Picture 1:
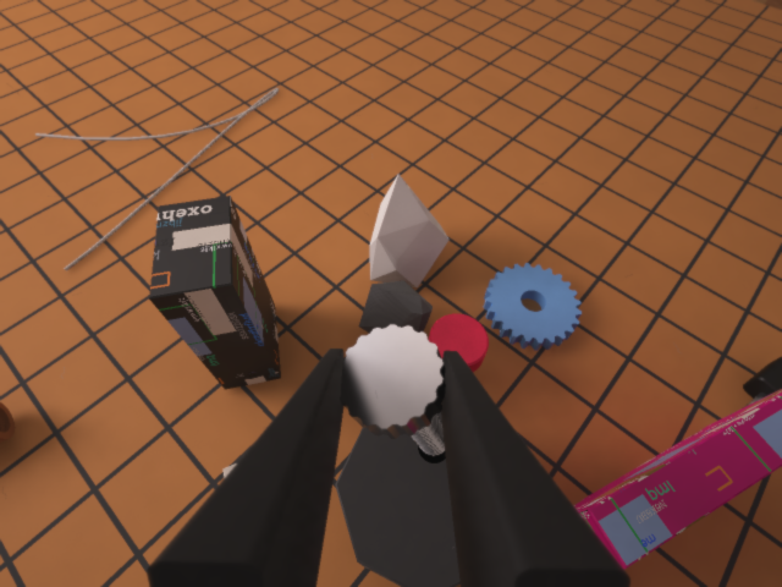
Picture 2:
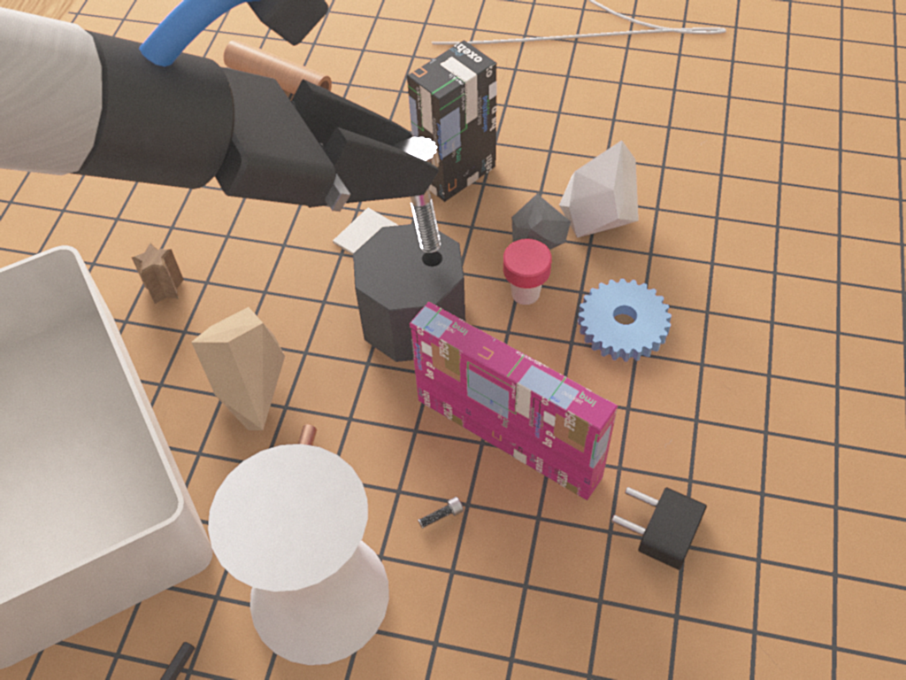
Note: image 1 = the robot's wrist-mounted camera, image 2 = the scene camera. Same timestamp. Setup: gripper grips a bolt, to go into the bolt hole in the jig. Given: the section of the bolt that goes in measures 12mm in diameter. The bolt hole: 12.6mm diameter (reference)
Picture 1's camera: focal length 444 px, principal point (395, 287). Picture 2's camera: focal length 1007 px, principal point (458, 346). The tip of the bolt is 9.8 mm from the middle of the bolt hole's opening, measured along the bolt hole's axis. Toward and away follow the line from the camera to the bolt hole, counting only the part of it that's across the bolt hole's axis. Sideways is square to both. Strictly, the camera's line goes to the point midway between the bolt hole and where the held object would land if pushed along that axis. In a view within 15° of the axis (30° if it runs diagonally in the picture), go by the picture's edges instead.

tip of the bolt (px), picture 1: (433, 439)
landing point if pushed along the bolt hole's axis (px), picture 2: (431, 257)
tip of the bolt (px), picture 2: (431, 247)
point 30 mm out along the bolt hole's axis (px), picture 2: (429, 225)
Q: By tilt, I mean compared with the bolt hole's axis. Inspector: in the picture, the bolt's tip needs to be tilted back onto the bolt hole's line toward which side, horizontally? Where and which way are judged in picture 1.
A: Left
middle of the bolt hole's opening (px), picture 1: (433, 446)
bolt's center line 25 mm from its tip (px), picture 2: (423, 212)
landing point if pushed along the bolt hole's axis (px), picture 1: (431, 446)
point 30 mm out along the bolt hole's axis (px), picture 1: (440, 424)
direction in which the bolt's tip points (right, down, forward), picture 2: [0.15, 0.73, 0.67]
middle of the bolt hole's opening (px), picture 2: (432, 258)
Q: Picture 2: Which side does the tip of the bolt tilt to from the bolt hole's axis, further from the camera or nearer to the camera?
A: nearer
